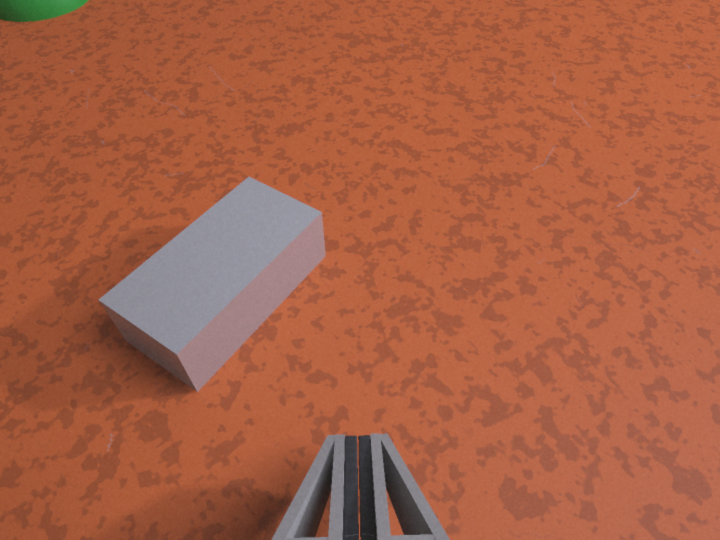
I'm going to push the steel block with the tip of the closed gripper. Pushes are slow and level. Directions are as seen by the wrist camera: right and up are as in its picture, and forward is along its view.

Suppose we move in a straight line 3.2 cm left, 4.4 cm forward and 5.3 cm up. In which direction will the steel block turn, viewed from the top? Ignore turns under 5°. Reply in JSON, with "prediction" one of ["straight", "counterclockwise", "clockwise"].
{"prediction": "counterclockwise"}
